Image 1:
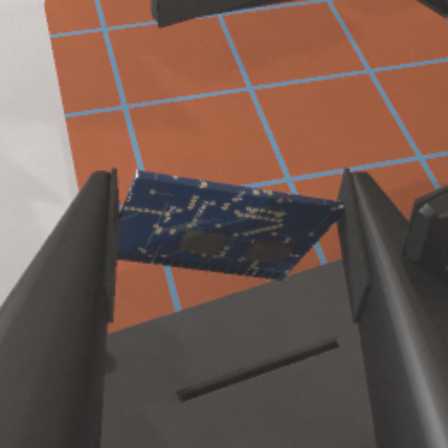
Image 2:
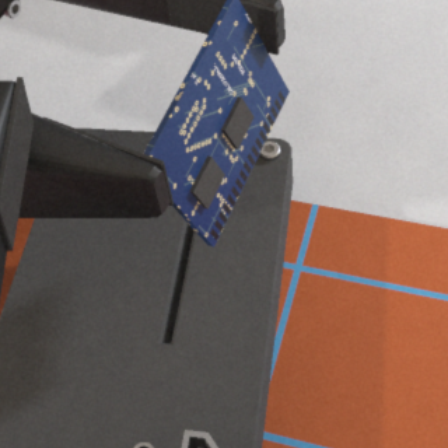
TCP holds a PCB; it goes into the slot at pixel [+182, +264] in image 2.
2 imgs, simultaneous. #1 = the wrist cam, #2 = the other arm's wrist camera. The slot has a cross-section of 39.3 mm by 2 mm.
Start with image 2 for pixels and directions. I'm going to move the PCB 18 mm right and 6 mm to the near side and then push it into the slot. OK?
Not yet. That move goes the wrong way. Tilt the PCB's top 18° right and 5° to the far side, pivoting on its bottom. Roll it 21° counterclockwise, as seen from its top. Shift the PCB 18 mm left and 6 mm to the near side. Then slide it straight in.
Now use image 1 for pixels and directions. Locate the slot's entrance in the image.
(262, 368)
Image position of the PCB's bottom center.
(195, 266)
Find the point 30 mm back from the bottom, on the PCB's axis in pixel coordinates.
(239, 198)
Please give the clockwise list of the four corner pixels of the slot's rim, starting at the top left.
(179, 393), (336, 338), (340, 345), (182, 400)
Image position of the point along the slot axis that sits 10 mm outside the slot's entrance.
(265, 346)
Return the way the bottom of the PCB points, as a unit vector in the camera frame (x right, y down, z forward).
[-0.26, 0.46, 0.85]
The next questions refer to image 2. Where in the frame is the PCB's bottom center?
(250, 166)
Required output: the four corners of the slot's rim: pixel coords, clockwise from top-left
(192, 195), (200, 196), (170, 342), (161, 341)
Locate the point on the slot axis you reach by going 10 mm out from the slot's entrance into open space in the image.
(176, 239)
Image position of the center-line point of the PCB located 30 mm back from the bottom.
(194, 86)
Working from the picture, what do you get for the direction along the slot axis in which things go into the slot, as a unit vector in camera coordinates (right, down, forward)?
[0.08, 0.66, 0.75]
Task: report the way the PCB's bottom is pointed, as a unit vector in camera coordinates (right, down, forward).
[0.37, 0.52, 0.77]
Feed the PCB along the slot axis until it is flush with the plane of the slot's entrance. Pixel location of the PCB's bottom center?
(256, 231)
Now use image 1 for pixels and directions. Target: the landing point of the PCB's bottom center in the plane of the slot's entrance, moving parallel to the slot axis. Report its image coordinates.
(193, 326)
